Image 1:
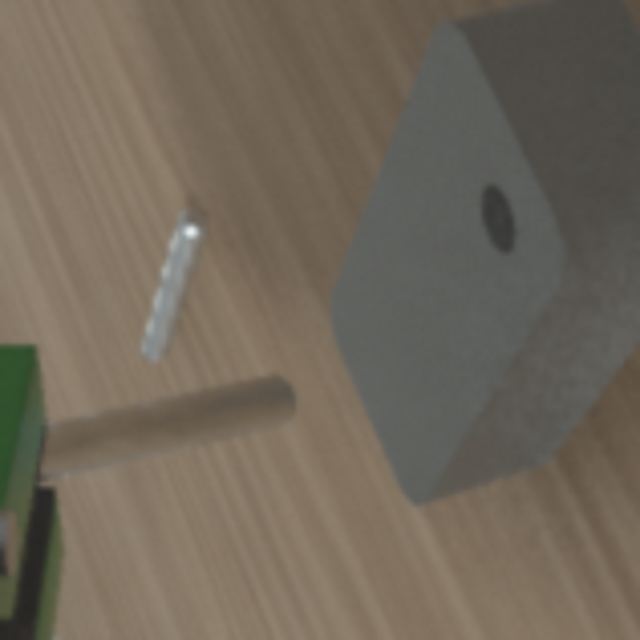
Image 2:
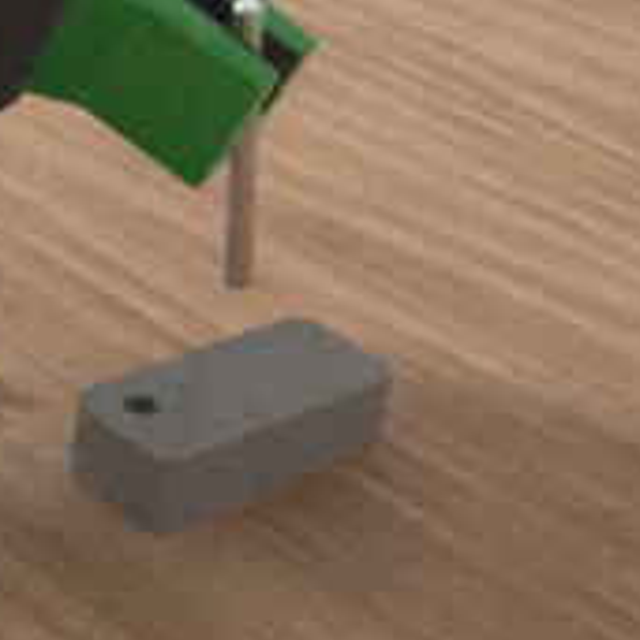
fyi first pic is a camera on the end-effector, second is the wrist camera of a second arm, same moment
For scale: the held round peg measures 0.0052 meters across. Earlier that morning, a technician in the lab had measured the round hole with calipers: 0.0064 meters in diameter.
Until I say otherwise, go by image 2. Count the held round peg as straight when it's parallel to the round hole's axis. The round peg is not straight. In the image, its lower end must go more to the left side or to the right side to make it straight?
left

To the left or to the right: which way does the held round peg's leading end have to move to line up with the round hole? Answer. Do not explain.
left

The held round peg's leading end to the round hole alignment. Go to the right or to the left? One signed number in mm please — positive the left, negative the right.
14.4

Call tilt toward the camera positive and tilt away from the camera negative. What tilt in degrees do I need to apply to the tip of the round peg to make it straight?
+6.7°

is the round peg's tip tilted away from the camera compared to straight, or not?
yes

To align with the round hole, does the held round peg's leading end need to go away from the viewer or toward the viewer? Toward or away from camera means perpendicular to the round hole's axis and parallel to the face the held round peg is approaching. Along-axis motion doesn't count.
toward

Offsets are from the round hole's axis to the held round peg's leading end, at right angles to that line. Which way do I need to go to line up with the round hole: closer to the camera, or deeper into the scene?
Closer to the camera.

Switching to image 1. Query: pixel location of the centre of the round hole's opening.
[498, 218]

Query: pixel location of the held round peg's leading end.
[287, 398]

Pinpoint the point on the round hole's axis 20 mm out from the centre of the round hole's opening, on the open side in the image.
[292, 275]

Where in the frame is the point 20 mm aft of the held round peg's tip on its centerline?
[95, 441]

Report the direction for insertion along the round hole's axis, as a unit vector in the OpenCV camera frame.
[0.91, -0.28, 0.31]

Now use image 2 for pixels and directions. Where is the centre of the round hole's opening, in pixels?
[140, 405]

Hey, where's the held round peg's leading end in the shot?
[238, 285]

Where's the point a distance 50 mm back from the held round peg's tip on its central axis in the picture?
[246, 29]

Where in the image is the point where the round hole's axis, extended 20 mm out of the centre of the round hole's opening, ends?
[152, 307]

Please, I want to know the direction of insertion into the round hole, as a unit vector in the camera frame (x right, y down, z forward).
[-0.08, 0.82, 0.56]

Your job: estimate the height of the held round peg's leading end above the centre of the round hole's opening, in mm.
17.2 mm

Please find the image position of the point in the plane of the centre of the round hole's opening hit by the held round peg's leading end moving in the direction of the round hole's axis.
[225, 366]

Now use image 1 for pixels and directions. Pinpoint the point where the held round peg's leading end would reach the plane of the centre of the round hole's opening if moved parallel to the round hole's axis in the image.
[445, 350]
